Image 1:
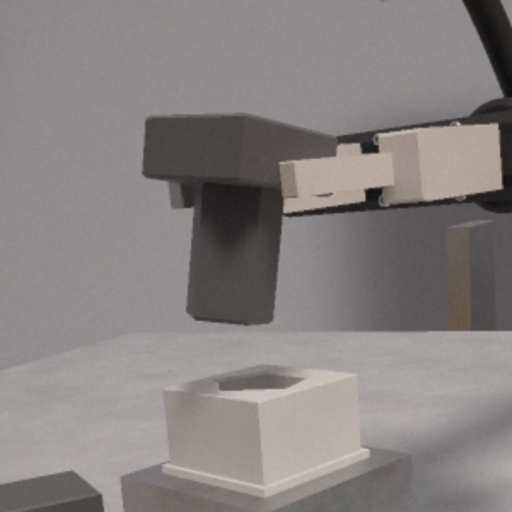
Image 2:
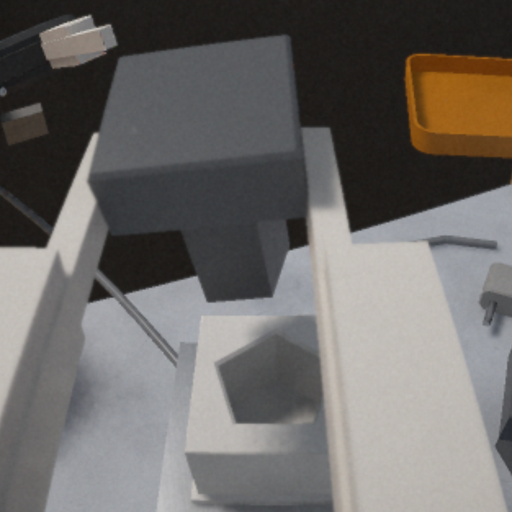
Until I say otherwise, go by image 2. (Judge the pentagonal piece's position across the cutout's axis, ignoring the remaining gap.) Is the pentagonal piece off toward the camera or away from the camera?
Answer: away from the camera

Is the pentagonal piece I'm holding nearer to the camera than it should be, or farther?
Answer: It's farther than it should be.

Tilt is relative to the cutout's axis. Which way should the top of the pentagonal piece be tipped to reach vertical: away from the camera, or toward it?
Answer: away

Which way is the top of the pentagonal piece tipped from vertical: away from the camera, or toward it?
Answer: toward

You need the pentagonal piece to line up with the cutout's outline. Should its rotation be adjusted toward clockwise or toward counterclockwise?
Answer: It should be adjusted toward clockwise.

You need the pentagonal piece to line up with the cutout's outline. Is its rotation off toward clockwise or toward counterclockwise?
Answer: It's off toward counterclockwise.

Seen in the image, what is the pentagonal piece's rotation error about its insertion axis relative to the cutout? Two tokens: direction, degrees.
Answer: anticlockwise 2

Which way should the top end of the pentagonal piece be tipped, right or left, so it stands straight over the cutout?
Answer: It should be tipped right.

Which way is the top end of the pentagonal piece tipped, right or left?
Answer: It's tipped left.

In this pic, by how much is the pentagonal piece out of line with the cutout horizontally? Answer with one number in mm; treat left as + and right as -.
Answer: +7 mm

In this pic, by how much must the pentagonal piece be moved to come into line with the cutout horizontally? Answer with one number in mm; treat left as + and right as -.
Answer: -7 mm
